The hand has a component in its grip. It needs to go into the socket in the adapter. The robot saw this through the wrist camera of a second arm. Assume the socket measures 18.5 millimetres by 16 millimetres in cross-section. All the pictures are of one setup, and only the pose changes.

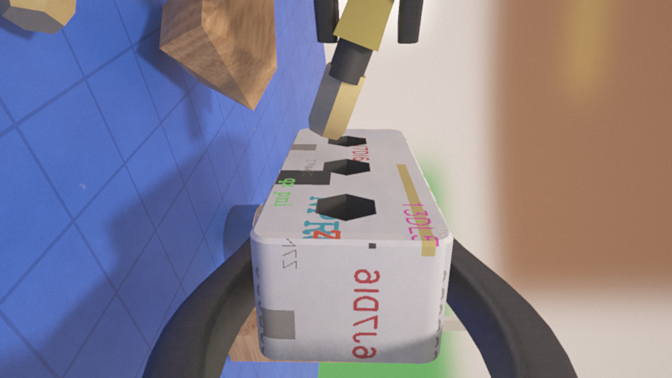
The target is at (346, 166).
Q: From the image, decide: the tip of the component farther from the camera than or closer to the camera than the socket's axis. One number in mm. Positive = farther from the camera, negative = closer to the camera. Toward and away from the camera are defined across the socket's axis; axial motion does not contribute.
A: +12.5
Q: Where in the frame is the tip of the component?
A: (324, 132)
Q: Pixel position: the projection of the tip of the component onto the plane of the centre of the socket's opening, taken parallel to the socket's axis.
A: (324, 155)

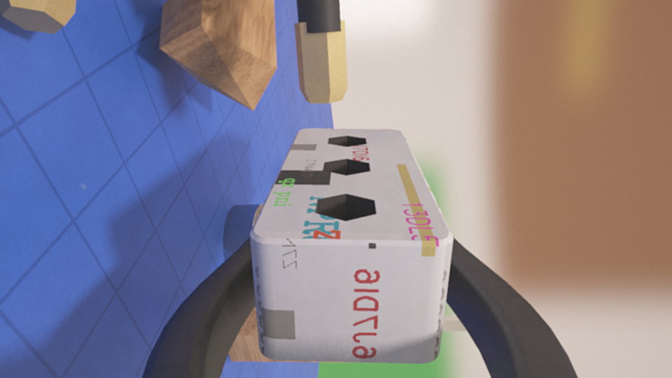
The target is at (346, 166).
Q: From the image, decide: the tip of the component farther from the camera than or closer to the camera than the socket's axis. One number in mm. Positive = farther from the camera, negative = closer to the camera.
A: -0.7
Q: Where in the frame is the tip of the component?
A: (324, 100)
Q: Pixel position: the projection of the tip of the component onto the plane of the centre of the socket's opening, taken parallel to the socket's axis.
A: (324, 167)
